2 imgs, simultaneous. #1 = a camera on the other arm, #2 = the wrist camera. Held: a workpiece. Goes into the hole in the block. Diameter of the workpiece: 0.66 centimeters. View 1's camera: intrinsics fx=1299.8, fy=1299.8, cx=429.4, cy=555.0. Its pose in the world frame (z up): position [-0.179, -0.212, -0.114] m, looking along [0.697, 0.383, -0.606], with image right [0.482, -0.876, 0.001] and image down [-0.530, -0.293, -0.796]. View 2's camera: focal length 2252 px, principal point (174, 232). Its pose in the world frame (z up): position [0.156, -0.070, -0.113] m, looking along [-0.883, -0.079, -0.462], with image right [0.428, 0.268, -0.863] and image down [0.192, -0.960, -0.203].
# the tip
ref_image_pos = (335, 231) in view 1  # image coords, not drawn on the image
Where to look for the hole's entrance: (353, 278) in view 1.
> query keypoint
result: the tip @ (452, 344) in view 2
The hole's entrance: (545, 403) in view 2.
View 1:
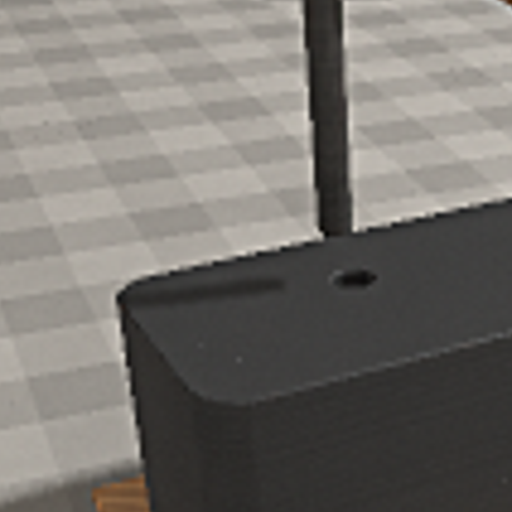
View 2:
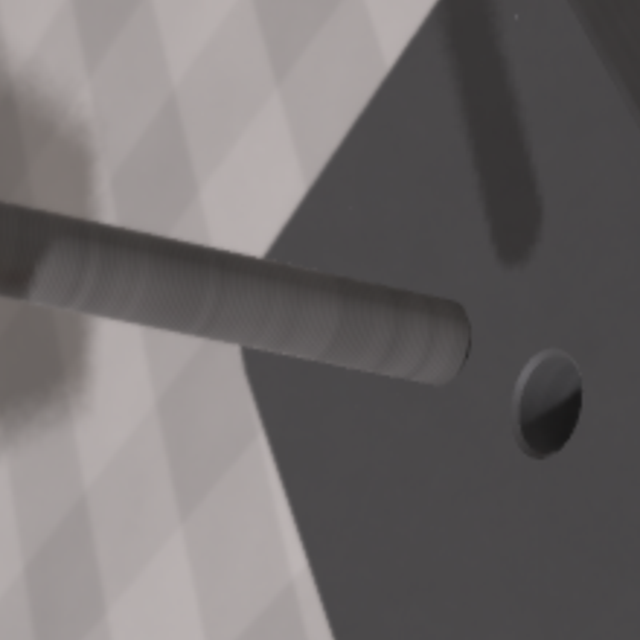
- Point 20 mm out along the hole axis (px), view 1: (349, 176)
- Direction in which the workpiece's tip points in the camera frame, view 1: [0.01, 0.77, 0.64]
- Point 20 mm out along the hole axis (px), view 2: (333, 358)
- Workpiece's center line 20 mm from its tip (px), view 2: (223, 295)
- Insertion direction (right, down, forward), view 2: [0.86, 0.20, 0.46]
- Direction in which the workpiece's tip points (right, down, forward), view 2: [0.89, 0.20, 0.42]
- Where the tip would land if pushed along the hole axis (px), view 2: (547, 365)
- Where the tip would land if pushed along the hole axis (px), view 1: (337, 277)
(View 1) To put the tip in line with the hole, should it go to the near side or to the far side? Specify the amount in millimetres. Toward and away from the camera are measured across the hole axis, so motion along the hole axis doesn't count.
0.6 mm to the near side
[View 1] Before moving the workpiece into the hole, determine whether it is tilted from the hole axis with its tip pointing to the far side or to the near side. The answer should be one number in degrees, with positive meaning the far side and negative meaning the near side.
3
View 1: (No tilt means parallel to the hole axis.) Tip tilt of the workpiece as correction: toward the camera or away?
As correction, the tip should be tilted 3° toward the camera.
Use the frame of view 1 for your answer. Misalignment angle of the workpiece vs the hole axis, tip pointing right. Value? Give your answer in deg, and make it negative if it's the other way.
1
